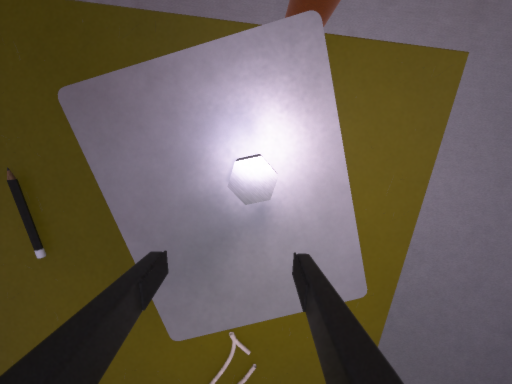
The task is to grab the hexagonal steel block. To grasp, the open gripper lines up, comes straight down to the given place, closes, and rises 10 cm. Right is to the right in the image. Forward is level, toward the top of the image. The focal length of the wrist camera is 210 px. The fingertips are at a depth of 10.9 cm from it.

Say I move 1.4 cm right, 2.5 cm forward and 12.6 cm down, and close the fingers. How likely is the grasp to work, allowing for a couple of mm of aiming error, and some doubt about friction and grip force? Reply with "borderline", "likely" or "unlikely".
likely
